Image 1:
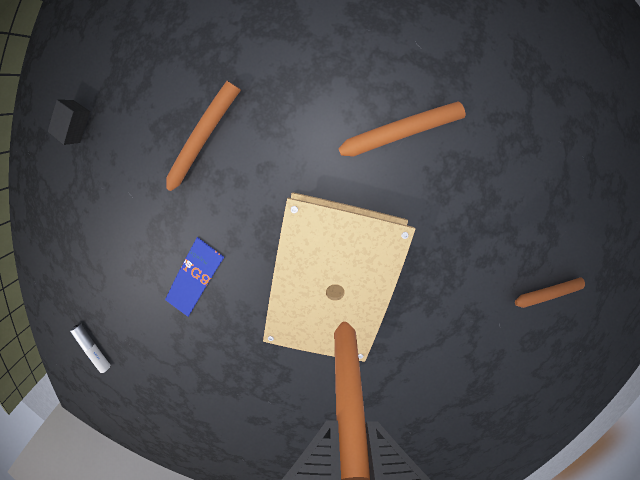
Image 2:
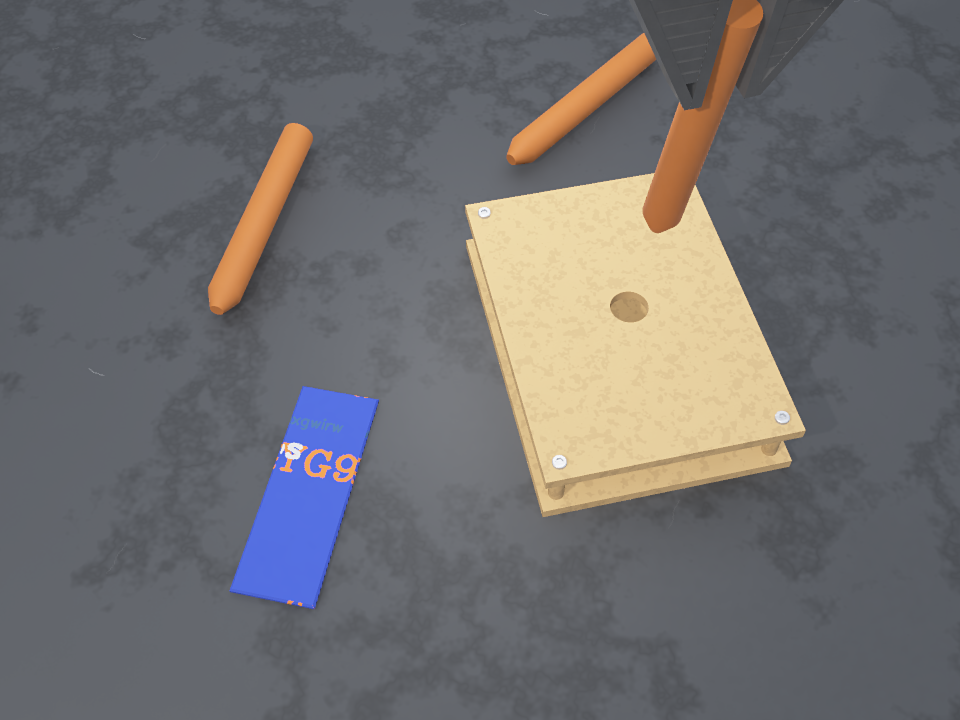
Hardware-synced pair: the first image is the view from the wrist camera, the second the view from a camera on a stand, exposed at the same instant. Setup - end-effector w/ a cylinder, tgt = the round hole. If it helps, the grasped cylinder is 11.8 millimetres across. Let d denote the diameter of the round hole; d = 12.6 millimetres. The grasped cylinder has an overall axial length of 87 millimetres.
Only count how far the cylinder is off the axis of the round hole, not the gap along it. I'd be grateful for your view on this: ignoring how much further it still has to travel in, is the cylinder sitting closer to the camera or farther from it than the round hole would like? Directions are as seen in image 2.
farther

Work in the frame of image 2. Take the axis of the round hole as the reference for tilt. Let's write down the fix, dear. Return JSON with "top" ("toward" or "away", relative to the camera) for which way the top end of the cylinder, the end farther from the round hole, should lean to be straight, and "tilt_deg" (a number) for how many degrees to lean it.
{"top": "away", "tilt_deg": 5}

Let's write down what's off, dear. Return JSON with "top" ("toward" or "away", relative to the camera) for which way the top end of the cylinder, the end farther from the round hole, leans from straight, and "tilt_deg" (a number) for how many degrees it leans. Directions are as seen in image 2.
{"top": "toward", "tilt_deg": 5}

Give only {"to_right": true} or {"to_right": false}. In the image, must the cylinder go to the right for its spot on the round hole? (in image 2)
{"to_right": false}

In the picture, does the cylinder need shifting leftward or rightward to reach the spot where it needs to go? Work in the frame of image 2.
It needs shifting leftward.

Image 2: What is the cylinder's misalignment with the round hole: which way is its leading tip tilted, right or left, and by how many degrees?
Left, 6 degrees
